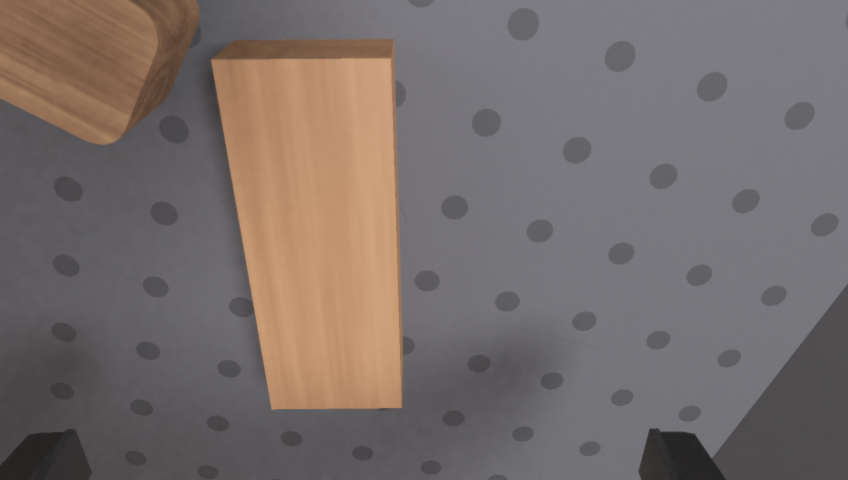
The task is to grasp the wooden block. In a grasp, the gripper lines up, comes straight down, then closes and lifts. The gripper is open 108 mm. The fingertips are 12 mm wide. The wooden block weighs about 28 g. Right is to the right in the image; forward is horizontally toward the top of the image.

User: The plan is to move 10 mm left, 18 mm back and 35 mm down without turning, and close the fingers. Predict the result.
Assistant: It's held firmly, and lifts cleanly.

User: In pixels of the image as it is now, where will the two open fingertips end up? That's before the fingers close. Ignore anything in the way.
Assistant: (129, 391) and (550, 390)
